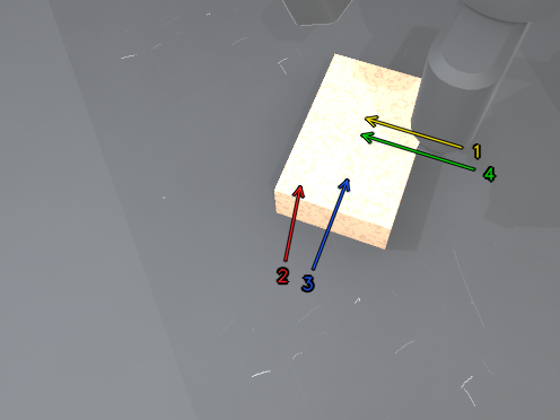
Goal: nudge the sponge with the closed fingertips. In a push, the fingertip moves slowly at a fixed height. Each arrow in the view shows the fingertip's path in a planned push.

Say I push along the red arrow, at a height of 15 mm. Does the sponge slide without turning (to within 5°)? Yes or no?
No
